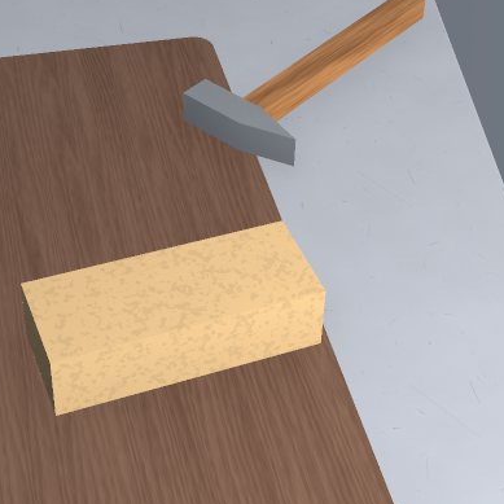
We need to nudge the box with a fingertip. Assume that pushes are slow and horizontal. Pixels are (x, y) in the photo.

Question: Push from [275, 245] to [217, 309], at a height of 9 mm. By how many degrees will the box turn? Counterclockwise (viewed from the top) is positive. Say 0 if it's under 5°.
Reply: -16
